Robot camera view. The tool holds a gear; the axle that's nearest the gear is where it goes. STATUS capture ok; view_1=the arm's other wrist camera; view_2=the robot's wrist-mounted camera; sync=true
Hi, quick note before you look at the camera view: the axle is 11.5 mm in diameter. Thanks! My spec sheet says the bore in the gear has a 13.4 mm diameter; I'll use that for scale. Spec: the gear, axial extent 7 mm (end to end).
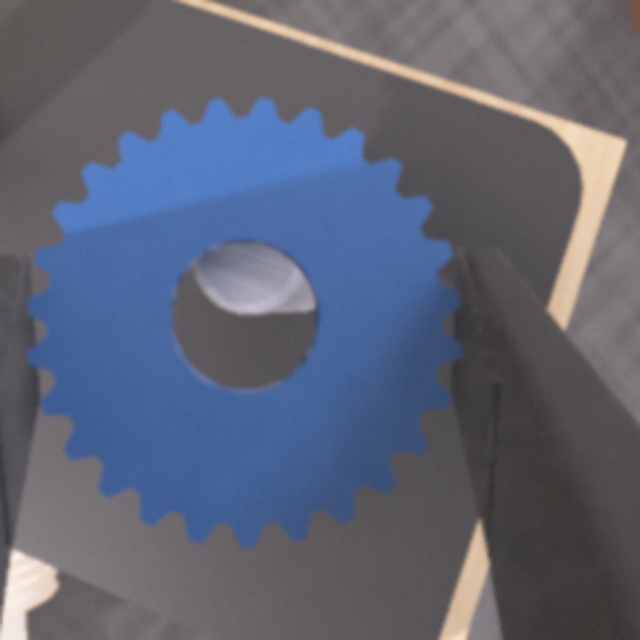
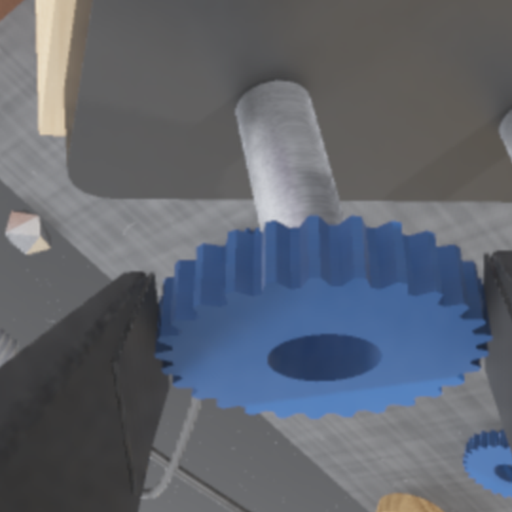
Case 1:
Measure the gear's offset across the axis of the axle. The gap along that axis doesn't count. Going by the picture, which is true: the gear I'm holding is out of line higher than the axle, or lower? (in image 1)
lower

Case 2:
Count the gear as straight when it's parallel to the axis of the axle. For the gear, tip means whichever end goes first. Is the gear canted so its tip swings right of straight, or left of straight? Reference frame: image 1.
Left

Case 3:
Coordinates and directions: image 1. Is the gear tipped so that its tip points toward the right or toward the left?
Its tip points toward the left.

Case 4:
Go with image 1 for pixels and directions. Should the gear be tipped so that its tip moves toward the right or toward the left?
Its tip should move toward the right.
